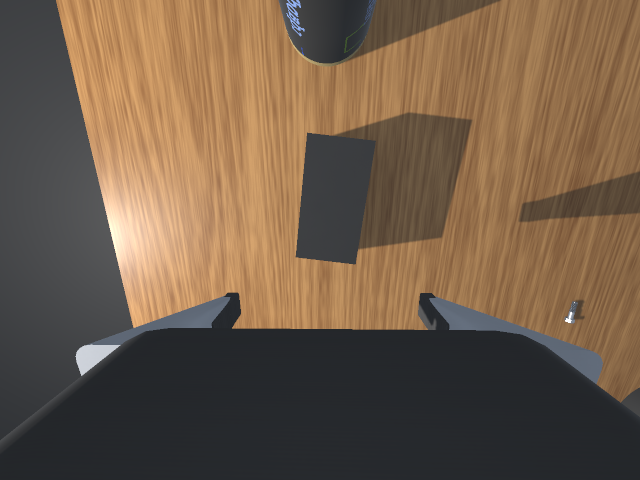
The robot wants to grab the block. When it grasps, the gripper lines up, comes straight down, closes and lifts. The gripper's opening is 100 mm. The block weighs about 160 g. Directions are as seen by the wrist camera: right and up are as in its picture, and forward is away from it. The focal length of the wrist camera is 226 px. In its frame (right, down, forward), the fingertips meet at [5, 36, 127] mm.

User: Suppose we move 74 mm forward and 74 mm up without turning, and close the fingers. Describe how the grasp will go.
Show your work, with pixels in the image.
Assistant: Open fingertips: [269, 197] and [381, 196]
Their height above the table: 8 mm
Way in: clear.
The fingers overlap it by 31 mm from their tips.
Width at the pads: 50 mm
Once gripped, the pads press on it about 5° from head-on.
Weight: about 160 g
Center of mass: [332, 201], 3 mm horizontally from the middle of where it's gripped
The pads can hold that.
Answer: It's held firmly, and lifts cleanly.
